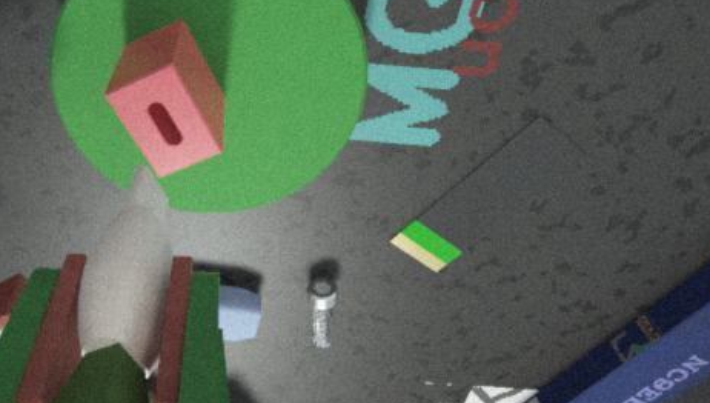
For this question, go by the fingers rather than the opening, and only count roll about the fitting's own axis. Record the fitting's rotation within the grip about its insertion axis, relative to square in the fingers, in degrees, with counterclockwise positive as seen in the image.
+27°
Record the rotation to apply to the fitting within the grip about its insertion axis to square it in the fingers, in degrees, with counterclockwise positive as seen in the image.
-27°
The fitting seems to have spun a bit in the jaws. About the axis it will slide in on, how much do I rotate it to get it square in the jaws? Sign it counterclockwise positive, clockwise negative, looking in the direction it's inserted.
-27°
